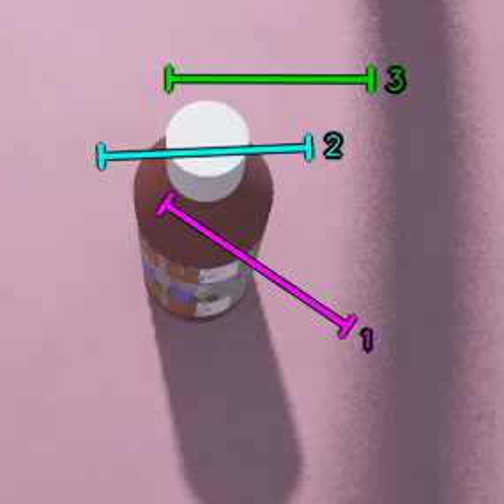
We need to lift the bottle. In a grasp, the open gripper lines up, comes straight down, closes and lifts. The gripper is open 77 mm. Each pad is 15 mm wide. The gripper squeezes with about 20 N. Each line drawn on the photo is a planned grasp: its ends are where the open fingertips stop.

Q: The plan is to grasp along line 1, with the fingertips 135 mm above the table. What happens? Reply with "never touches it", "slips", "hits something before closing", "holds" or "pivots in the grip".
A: hits something before closing
